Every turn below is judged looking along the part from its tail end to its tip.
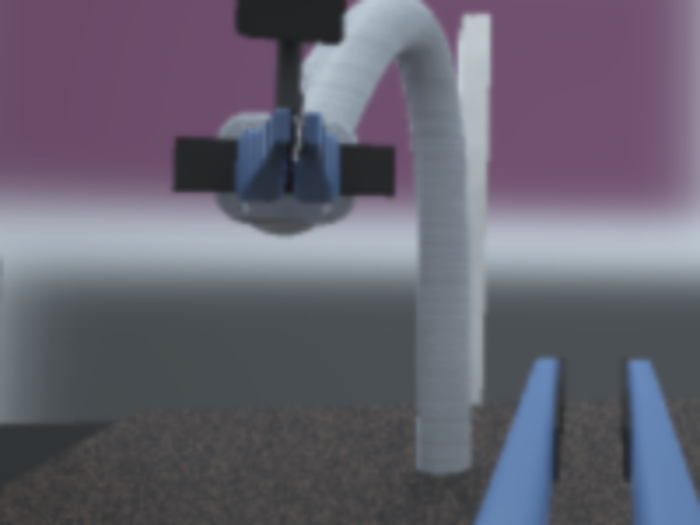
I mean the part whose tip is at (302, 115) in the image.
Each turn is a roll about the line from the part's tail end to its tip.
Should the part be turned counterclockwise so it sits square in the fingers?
no
